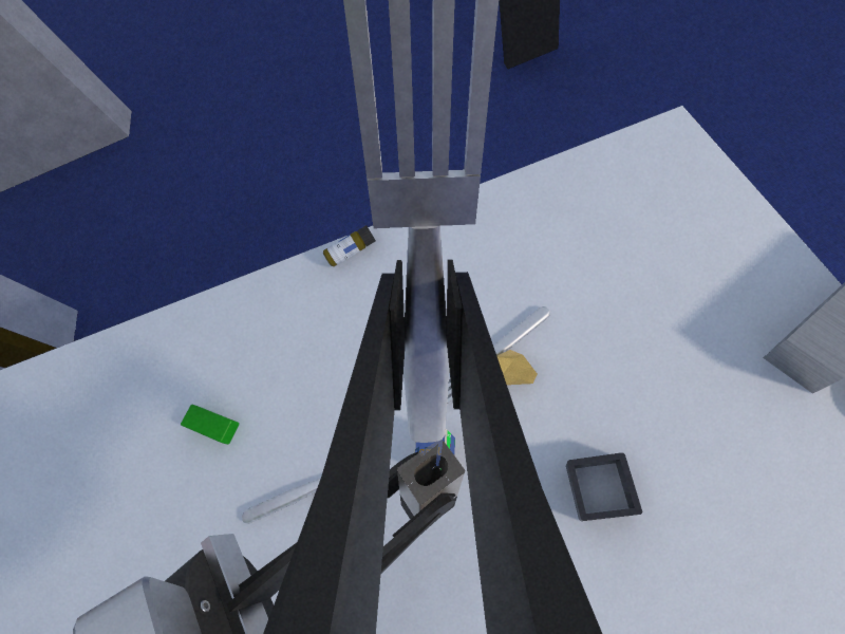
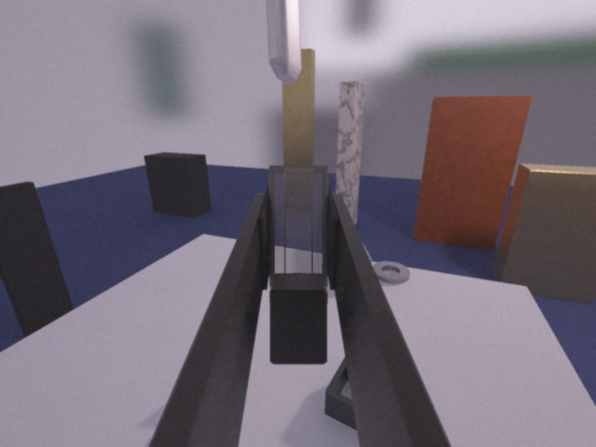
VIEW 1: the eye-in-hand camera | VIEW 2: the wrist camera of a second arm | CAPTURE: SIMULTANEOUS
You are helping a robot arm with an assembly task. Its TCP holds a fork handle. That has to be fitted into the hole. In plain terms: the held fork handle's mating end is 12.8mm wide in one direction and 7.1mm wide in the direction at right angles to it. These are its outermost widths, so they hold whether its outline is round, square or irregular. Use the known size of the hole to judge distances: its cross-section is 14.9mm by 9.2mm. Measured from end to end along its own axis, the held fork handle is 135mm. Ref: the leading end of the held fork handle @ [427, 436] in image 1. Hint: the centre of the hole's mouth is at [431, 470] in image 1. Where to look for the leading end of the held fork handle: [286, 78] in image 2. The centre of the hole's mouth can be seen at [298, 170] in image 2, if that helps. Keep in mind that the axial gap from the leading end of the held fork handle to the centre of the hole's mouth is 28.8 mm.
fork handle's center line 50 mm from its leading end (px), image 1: [426, 361]
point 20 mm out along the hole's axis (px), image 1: [432, 453]
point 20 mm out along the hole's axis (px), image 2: [298, 107]
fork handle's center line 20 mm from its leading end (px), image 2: [283, 13]
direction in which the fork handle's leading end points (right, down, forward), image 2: [0.05, 1.00, 0.05]
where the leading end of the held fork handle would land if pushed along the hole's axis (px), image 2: [286, 170]
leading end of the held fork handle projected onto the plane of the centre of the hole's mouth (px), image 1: [425, 462]
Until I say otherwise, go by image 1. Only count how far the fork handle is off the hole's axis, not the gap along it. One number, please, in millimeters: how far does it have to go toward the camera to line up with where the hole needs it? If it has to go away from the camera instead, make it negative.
+3 mm
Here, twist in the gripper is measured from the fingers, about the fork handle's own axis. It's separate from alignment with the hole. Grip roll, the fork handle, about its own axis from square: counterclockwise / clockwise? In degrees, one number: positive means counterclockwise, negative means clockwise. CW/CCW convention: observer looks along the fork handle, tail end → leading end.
2.2
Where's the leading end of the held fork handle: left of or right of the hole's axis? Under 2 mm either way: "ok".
left
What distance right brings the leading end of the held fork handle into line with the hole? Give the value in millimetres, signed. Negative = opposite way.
3
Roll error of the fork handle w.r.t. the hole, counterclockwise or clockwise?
clockwise
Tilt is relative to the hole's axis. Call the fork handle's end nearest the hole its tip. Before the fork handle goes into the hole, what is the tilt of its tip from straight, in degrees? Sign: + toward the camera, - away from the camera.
+2.0°
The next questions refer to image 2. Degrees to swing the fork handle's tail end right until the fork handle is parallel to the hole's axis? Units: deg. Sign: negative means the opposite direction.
2.7
